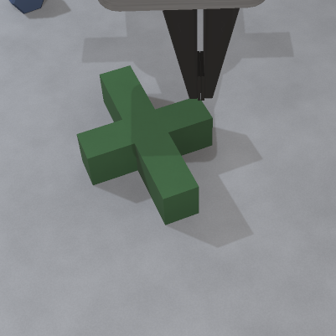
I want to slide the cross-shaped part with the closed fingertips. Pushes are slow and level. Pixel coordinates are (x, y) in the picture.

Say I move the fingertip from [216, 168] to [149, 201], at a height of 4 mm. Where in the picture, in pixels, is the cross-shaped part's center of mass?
[146, 139]

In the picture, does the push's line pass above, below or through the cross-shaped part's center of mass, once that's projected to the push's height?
Below it

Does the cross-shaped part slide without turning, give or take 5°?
No.
